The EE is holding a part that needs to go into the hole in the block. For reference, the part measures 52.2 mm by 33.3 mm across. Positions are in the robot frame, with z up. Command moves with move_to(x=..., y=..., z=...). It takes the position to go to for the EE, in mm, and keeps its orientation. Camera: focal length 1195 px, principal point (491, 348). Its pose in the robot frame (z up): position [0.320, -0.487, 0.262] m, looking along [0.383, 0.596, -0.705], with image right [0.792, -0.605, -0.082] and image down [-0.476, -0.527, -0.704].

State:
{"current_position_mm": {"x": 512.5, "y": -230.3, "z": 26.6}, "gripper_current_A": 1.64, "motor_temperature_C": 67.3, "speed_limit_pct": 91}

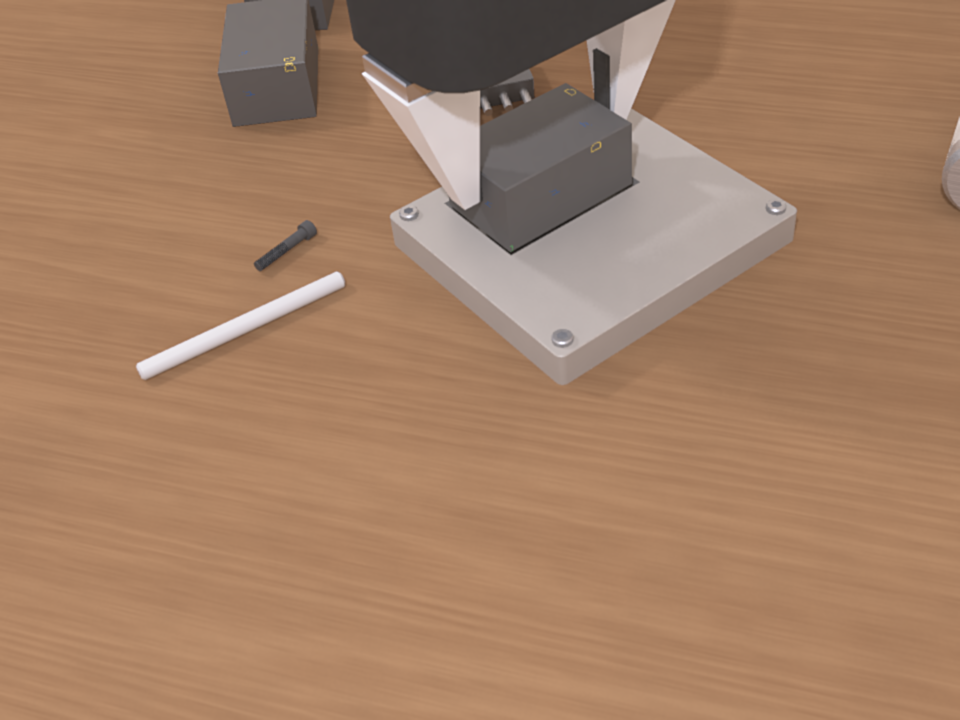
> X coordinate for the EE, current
512.5

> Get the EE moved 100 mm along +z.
move_to(x=512.5, y=-230.3, z=126.6)
